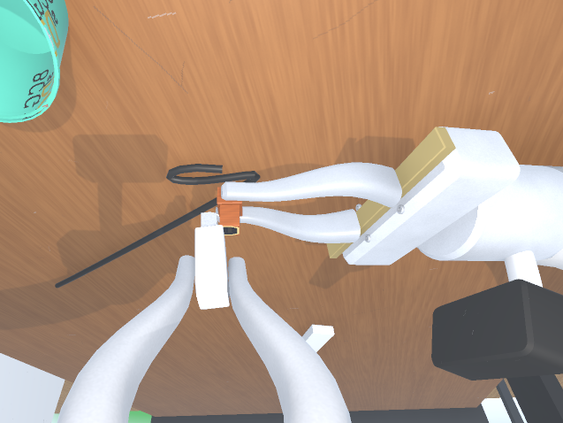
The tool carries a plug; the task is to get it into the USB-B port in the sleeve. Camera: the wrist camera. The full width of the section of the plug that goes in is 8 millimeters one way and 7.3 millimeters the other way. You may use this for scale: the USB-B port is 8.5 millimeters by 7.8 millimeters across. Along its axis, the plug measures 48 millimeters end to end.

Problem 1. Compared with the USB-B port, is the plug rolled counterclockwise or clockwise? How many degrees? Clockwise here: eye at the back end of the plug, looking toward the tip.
Unclear from this view: probably between 15° clockwise and 14° counterclockwise. I'd look again from closer, or from another side.
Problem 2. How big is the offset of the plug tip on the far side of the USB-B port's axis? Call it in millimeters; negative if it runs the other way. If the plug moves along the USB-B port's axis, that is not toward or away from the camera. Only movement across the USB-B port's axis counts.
-16.4
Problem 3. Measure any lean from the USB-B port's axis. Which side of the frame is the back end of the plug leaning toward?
Right
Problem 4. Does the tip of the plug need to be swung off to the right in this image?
Yes.
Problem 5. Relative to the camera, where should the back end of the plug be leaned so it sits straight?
Away from the camera
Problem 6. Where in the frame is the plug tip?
(209, 217)
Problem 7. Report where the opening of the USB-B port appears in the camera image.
(229, 230)
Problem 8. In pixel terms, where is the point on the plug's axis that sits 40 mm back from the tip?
(212, 283)
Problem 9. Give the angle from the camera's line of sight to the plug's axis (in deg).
41°
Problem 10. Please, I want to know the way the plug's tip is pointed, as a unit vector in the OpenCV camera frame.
[-0.06, -0.69, 0.72]
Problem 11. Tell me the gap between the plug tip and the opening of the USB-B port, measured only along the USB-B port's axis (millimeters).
1.9 mm
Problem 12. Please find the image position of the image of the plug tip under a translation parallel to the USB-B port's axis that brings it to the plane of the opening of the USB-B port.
(209, 214)
